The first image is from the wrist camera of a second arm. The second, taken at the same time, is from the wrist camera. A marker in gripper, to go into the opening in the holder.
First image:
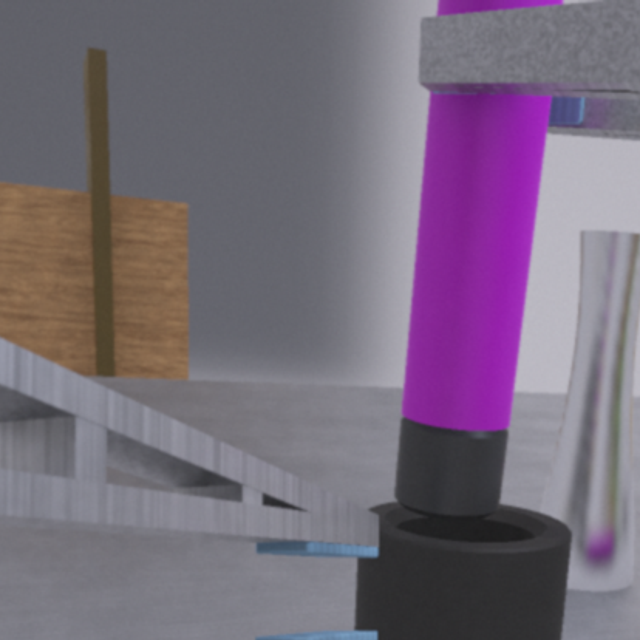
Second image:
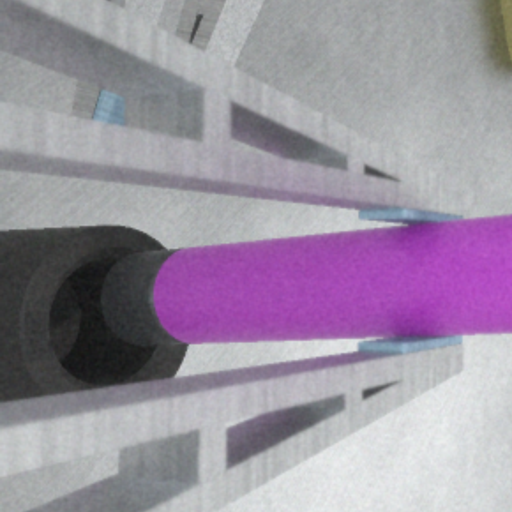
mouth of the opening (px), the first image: (466, 521)
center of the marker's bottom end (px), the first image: (446, 506)
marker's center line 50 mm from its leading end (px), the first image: (487, 129)
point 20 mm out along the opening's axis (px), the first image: (476, 384)
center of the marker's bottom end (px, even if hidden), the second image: (140, 299)
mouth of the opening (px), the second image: (117, 321)
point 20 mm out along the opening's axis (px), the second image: (211, 322)
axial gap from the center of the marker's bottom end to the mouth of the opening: 3 mm
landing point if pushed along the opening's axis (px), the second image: (128, 299)
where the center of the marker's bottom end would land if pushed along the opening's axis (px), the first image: (445, 524)

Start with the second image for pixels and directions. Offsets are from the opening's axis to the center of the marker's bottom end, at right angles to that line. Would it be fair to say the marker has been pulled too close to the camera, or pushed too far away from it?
pushed

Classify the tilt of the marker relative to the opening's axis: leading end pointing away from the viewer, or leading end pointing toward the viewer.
away

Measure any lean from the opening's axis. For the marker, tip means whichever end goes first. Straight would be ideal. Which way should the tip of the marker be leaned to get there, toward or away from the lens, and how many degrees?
Toward the lens, 3°

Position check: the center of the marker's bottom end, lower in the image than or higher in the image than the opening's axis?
higher

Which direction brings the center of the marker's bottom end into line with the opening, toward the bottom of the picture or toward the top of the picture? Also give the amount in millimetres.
down, 4 mm

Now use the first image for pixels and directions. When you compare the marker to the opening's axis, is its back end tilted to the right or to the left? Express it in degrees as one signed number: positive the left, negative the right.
-2

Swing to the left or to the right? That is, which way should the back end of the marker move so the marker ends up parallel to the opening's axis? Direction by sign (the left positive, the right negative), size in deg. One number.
2
